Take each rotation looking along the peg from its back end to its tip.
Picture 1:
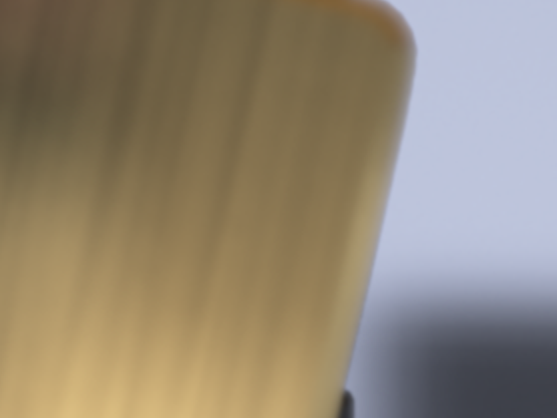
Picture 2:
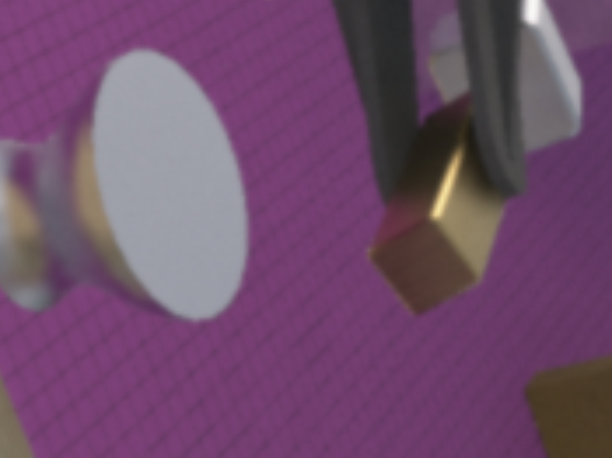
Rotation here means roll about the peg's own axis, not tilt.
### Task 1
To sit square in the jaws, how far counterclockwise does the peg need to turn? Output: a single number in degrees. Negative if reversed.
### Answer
13

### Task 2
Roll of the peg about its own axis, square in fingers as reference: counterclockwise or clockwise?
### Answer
Clockwise
